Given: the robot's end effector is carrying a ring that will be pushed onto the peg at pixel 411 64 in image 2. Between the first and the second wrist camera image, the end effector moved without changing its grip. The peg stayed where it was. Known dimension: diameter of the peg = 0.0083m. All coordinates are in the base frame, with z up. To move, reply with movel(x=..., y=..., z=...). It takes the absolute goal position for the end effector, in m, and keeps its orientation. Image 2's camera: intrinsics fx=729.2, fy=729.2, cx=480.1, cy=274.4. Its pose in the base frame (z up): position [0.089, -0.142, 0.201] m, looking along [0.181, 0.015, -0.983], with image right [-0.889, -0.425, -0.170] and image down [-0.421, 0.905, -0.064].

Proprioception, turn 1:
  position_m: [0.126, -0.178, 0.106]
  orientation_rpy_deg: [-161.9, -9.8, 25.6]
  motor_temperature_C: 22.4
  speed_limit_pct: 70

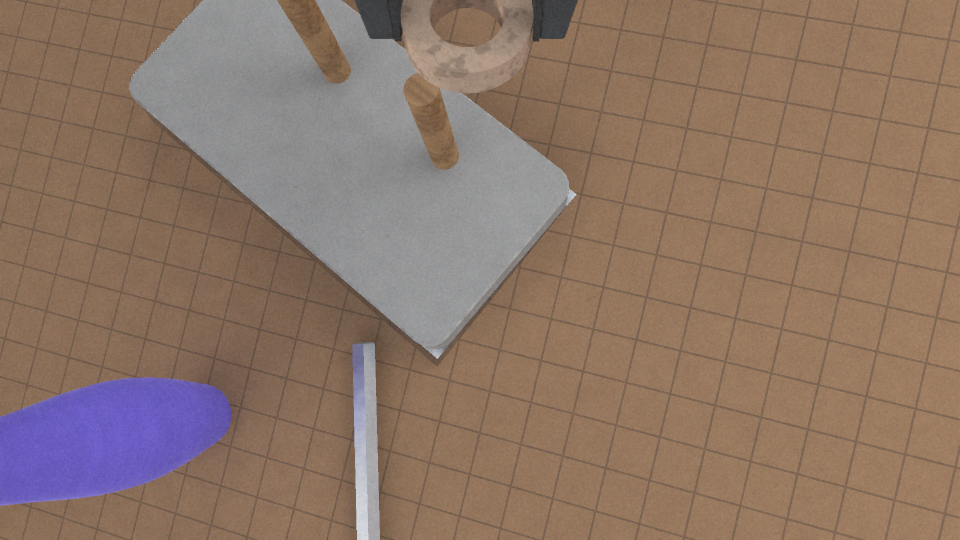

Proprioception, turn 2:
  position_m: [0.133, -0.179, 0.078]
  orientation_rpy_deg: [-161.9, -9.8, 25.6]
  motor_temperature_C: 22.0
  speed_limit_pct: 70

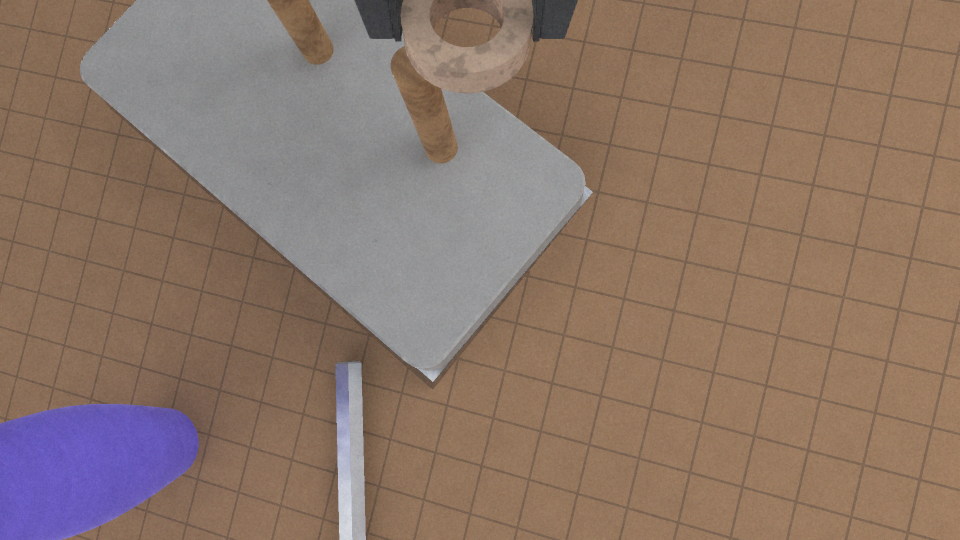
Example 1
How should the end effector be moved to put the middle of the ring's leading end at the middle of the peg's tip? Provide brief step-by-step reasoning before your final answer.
Now at [0.133, -0.179, 0.078]
Move by [0.010, 0.007, -0.007]
x: 0.133 + 0.010 = 0.143
y: -0.179 + 0.007 = -0.172
z: 0.078 - 0.007 = 0.071
Answer: movel(x=0.143, y=-0.172, z=0.071)
